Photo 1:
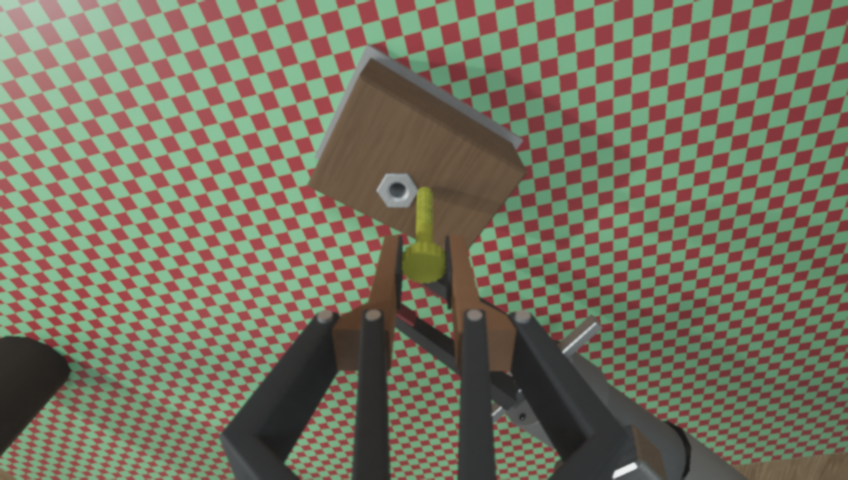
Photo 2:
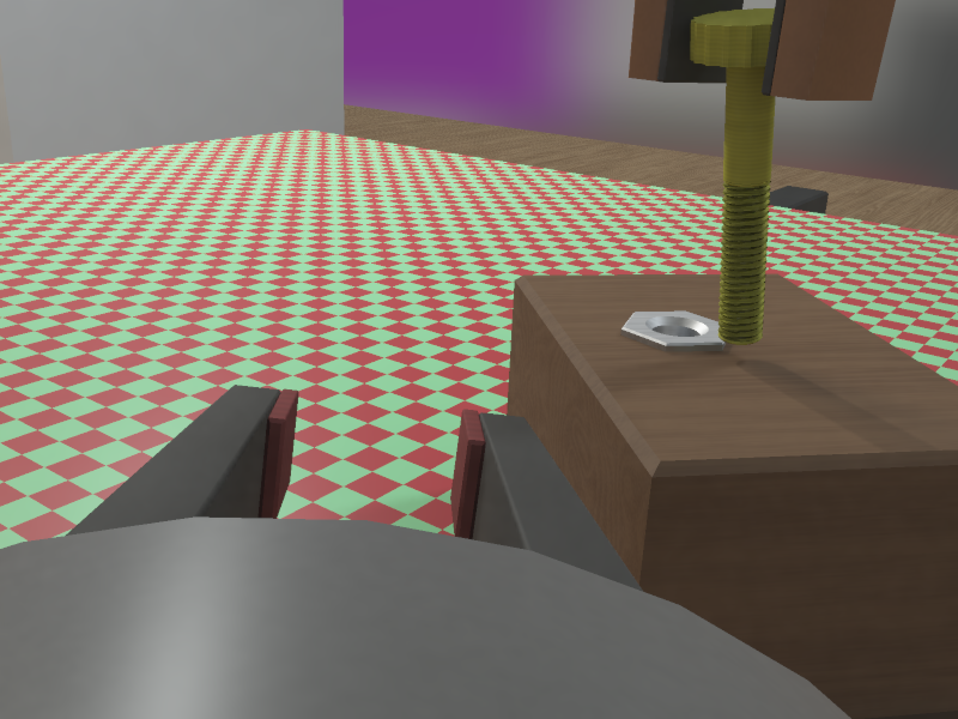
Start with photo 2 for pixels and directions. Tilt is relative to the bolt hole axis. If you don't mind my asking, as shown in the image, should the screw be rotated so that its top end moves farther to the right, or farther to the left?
Its top end should move 5° farther to the right.

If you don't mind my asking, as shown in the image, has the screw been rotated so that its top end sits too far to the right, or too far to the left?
Its top end sits 5° too far to the left.

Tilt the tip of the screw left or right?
Left

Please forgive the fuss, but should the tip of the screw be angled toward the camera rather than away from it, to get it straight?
Yes

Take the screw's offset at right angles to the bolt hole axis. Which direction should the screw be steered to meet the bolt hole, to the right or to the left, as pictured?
It should be steered to the left.

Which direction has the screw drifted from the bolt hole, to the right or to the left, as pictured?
It has drifted to the right.

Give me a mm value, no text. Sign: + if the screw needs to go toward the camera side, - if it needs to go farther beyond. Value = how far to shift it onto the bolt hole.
-8
